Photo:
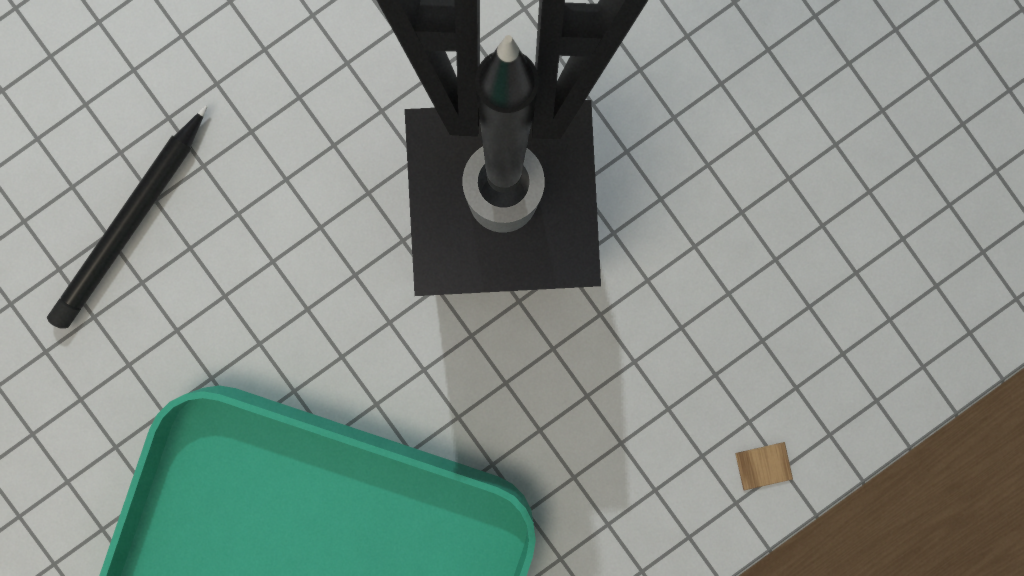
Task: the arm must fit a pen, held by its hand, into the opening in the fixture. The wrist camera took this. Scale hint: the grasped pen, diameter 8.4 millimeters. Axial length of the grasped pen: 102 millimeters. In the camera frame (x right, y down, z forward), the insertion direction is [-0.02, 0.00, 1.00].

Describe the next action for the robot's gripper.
It's lined up and straight, so guide it straight in.
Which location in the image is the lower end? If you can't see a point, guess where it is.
(503, 176)
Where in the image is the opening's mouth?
(503, 181)
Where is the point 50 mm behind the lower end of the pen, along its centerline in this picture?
(505, 135)
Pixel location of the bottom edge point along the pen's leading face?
(503, 189)
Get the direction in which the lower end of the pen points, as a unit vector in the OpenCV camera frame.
[-0.02, 0.00, 1.00]
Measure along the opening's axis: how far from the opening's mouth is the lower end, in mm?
Unclear when looking along the axis: about 0 to 7 mm. A look from the side would settle it.
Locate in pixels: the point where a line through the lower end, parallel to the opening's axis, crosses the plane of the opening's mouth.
(503, 178)
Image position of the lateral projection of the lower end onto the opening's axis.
(503, 179)
